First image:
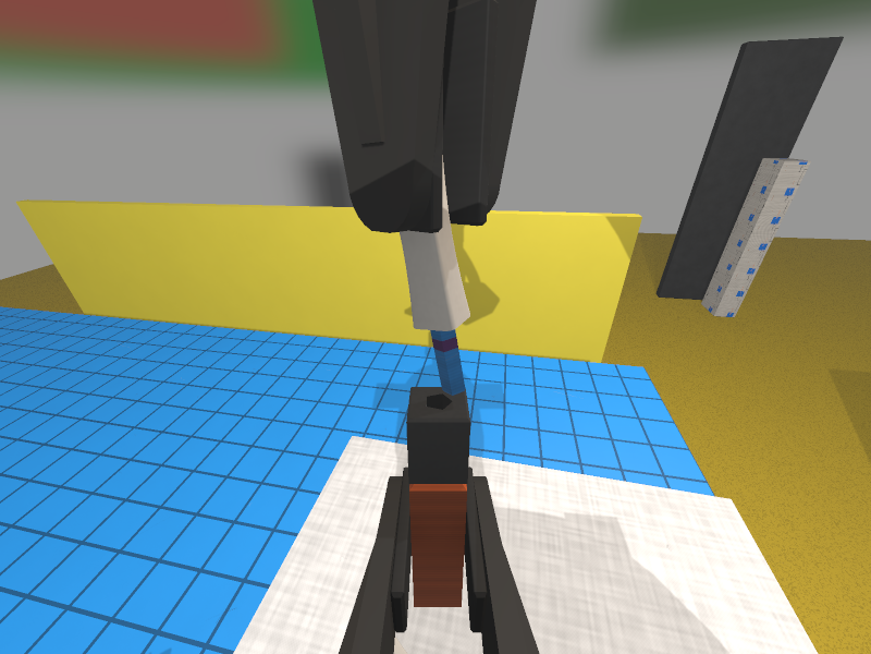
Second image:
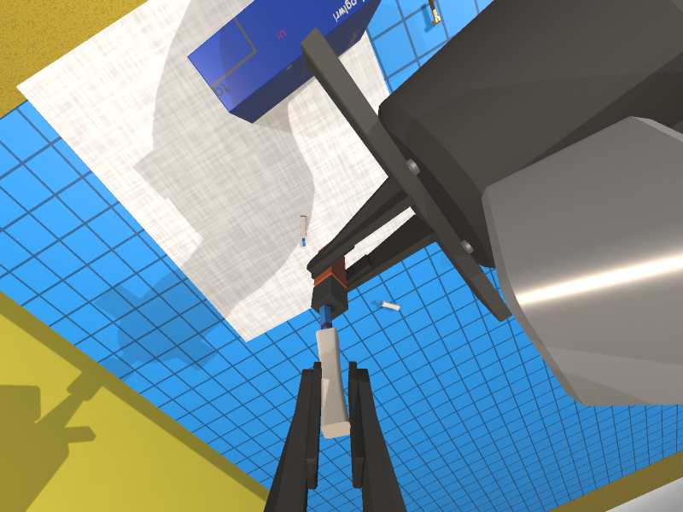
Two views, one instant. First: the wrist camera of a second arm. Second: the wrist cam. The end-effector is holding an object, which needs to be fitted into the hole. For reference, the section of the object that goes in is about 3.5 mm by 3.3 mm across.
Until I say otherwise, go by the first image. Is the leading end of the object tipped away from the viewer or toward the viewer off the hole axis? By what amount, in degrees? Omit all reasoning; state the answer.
toward, 1°
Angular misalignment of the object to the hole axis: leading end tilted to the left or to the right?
right
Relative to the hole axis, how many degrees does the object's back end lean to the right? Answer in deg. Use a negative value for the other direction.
-10
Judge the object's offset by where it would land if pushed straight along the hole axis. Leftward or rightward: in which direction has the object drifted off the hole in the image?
Rightward
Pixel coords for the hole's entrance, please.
[438, 401]
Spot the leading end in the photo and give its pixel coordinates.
[454, 389]
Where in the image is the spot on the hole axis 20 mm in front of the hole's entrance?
[438, 270]
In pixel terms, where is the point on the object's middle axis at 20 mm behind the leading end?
[429, 254]
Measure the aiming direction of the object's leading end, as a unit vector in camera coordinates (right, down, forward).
[0.18, 0.91, 0.37]
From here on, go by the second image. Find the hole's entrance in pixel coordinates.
[329, 308]
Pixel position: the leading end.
[324, 308]
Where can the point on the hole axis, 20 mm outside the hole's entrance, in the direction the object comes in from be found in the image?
[328, 356]
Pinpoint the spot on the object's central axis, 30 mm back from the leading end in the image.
[334, 404]
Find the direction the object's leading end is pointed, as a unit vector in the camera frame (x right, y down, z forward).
[-0.12, -0.57, 0.81]
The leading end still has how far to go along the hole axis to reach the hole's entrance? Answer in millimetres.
2.2 mm
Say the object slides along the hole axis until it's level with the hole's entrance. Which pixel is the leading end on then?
[325, 304]
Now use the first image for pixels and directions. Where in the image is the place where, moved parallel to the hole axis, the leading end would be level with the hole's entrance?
[454, 401]
